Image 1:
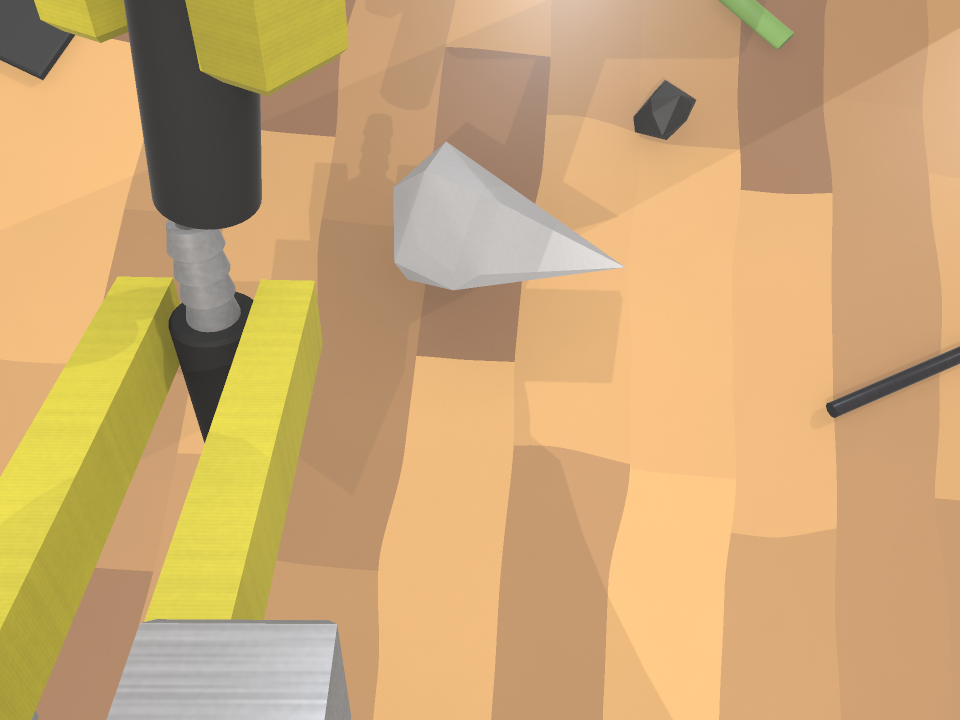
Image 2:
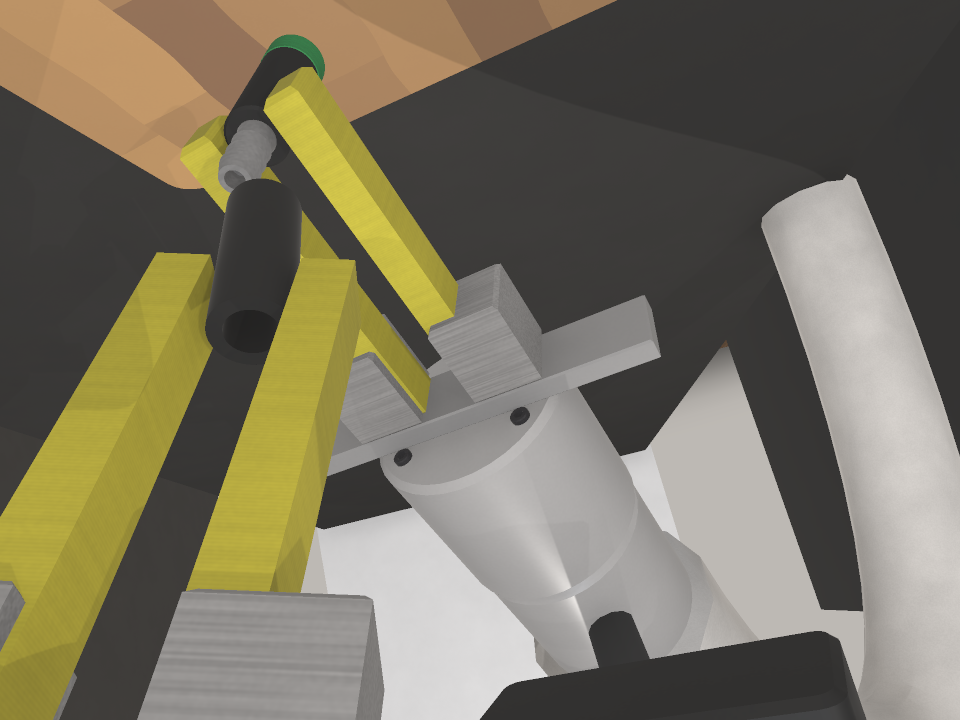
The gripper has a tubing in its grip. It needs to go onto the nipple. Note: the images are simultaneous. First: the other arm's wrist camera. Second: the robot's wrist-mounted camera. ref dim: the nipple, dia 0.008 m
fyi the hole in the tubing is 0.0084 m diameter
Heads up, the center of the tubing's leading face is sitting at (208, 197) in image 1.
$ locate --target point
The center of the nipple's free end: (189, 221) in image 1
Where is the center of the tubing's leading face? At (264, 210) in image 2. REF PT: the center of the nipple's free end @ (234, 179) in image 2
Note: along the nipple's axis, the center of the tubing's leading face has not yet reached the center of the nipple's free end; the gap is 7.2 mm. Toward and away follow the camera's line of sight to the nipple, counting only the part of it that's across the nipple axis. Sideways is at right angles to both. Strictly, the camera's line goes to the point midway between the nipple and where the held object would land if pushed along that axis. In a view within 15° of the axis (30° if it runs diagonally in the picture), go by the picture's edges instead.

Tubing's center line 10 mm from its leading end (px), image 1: (202, 129)
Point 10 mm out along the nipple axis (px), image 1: (173, 156)
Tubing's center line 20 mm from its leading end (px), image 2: (257, 274)
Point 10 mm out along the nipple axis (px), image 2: (220, 208)
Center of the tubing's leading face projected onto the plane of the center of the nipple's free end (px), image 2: (273, 190)
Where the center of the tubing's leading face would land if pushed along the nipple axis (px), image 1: (218, 244)

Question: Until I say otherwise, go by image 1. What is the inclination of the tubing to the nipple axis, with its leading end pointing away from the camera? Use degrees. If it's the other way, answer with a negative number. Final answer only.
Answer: 8

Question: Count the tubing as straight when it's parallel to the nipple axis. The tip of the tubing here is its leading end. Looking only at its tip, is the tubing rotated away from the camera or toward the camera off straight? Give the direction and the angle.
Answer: Away from the camera, 8°

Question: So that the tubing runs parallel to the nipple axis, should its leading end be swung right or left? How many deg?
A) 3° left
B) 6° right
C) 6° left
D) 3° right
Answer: B

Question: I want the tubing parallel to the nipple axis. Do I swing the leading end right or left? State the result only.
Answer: Right

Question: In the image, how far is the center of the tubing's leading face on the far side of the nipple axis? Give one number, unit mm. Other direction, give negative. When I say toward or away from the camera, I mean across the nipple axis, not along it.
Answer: -6.6

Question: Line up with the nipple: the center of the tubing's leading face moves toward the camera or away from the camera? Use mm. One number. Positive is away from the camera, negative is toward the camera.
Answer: 6.6

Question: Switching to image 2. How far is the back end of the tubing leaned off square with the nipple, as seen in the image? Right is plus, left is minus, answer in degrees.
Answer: 9°

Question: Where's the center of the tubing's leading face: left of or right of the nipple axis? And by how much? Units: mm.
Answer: 7.0 mm right
